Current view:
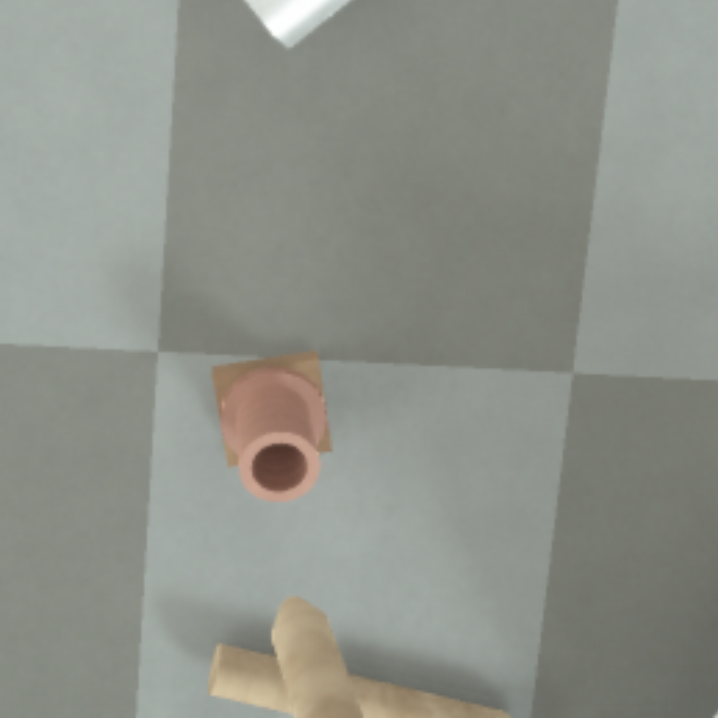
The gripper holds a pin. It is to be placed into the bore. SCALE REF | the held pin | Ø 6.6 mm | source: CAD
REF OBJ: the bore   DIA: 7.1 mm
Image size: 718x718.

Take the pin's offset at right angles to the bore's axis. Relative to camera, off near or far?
Far
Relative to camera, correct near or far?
Near
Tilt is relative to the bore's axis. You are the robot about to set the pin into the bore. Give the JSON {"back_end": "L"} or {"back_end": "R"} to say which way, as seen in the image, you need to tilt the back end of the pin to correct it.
{"back_end": "L"}
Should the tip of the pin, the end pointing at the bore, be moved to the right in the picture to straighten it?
Yes
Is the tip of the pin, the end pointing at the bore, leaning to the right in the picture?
No
